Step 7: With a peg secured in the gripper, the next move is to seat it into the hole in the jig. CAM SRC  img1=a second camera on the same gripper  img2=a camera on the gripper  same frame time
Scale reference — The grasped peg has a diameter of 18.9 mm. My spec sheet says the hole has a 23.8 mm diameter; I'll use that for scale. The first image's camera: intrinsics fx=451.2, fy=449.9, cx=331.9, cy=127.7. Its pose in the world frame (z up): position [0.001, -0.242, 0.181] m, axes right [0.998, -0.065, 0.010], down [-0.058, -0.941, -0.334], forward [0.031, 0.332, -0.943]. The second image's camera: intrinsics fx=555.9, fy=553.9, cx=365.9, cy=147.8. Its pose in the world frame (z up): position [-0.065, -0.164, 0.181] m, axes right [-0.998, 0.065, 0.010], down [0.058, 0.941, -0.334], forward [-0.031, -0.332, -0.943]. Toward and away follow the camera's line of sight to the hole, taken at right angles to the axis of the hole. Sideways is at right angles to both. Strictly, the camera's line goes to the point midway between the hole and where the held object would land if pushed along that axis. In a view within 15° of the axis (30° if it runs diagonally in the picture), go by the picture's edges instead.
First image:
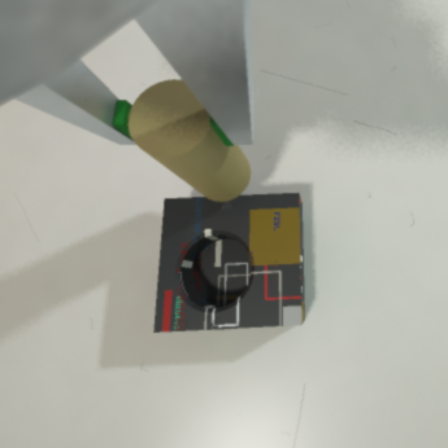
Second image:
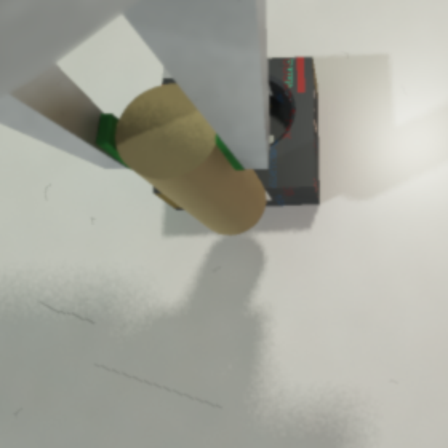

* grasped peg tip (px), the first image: (223, 174)
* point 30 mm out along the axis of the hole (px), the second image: (231, 64)
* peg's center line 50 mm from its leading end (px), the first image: (176, 123)
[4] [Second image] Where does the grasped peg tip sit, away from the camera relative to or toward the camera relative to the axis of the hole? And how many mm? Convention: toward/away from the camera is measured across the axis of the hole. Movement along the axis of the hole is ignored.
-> toward, 25 mm
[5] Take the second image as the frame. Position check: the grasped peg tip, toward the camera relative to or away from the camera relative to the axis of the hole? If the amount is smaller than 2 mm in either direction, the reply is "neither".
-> toward
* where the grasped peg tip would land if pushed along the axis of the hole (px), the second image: (238, 208)
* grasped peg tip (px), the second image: (232, 201)
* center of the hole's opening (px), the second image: (252, 110)
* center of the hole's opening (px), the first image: (214, 270)
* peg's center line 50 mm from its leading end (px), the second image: (175, 138)
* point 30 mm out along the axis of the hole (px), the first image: (188, 266)
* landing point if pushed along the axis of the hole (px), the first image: (228, 179)
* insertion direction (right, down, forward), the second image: [-0.01, 0.33, 0.94]
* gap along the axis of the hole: 8 mm
